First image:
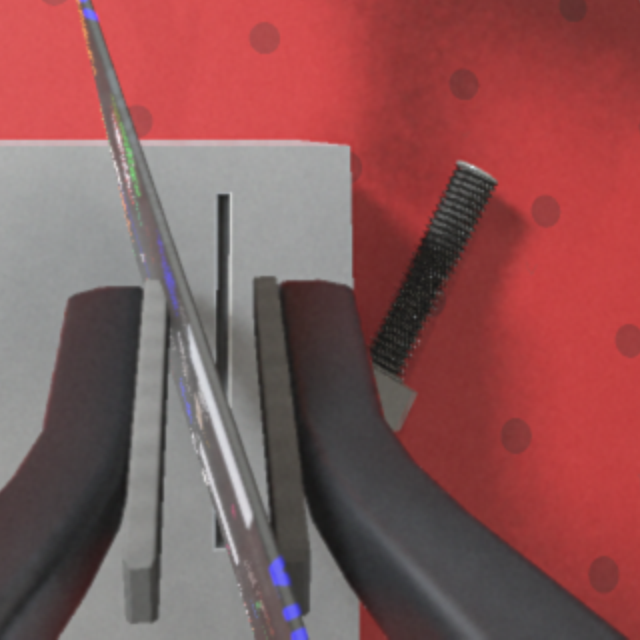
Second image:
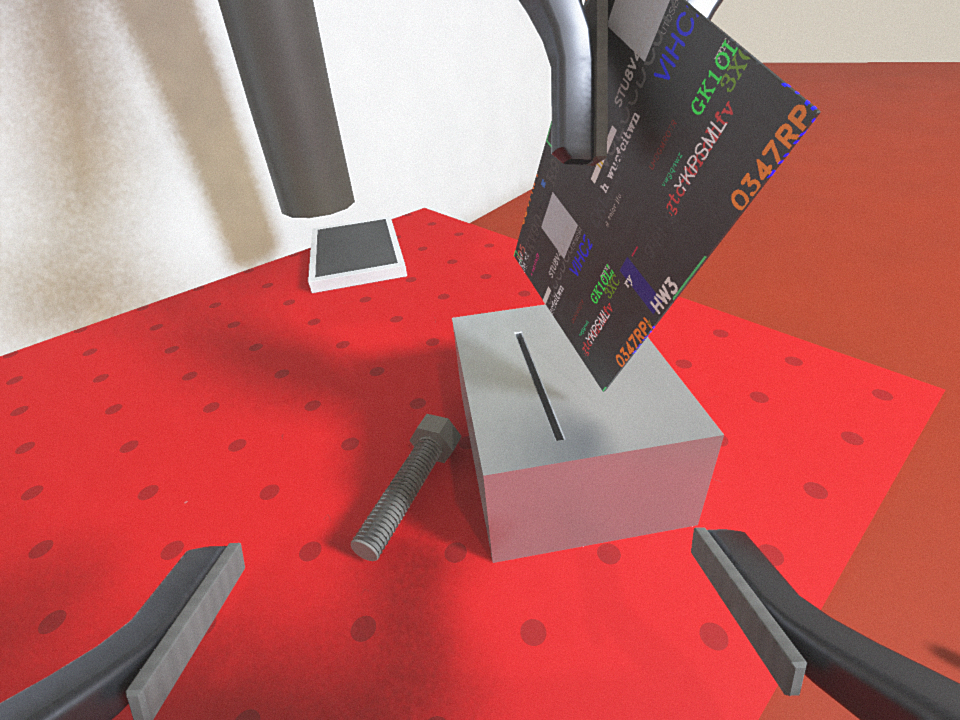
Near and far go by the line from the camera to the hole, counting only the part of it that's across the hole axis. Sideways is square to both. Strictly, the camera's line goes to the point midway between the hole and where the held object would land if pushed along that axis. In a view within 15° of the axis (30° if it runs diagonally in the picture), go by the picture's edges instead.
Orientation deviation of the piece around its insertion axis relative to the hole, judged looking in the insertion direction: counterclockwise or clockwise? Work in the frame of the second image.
counterclockwise
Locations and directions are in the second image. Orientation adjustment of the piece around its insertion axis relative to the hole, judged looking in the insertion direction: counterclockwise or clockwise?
clockwise
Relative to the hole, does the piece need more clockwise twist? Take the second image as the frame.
Yes.
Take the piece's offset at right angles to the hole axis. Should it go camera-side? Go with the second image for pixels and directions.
Yes.
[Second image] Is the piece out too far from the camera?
Yes
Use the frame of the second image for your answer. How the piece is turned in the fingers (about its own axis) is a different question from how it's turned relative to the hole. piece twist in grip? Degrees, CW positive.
-18.7°
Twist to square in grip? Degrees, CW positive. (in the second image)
+18.7°
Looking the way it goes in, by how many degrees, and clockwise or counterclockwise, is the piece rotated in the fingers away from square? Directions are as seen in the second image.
It's rotated 18.7° counterclockwise away from square.
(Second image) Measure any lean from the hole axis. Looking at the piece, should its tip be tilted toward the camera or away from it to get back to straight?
toward
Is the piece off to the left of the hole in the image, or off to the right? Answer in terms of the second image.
It's off to the right.
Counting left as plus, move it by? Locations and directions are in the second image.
6.2 mm
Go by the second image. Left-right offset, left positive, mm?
-6.2 mm
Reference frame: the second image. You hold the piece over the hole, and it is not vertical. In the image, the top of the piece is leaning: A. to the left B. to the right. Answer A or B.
B
